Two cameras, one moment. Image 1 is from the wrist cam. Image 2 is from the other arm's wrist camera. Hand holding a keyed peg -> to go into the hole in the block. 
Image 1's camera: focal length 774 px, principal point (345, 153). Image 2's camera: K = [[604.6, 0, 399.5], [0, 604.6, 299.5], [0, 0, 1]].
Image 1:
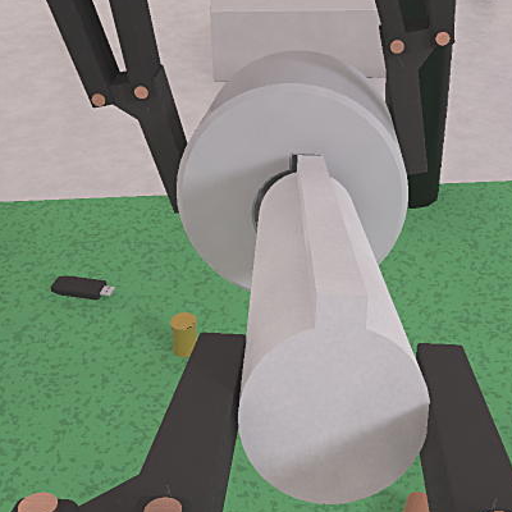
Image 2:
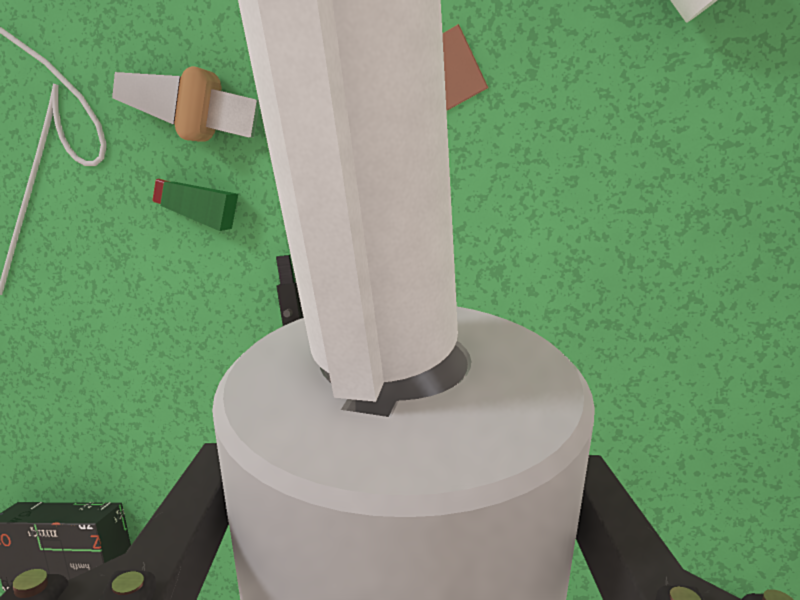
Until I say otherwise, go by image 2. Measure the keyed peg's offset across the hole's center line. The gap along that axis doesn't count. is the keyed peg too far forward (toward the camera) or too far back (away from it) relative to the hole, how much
too far forward, 1.1 mm
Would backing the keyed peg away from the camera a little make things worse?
No
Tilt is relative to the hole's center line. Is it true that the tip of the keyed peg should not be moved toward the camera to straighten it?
No
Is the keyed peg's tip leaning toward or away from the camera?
It's leaning away from the camera.
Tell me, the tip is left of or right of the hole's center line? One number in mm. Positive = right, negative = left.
-2.4
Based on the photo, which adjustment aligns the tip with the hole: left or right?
right
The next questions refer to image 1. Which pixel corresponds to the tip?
(307, 218)
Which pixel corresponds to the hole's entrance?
(301, 215)
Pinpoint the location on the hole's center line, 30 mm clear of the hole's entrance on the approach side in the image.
(297, 253)
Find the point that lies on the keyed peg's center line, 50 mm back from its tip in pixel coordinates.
(313, 266)
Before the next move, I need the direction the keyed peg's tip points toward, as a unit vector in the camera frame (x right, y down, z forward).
[-0.08, -0.17, 0.98]
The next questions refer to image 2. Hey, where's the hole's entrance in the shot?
(395, 358)
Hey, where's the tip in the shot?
(383, 335)
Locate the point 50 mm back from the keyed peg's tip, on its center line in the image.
(352, 92)
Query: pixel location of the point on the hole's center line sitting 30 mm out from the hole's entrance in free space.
(394, 225)
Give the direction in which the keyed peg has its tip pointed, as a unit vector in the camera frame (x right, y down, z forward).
[0.09, 0.85, 0.51]
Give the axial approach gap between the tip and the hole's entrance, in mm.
6.1 mm
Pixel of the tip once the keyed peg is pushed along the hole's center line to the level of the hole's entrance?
(384, 361)
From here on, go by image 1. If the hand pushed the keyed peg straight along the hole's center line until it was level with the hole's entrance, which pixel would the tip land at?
(307, 210)
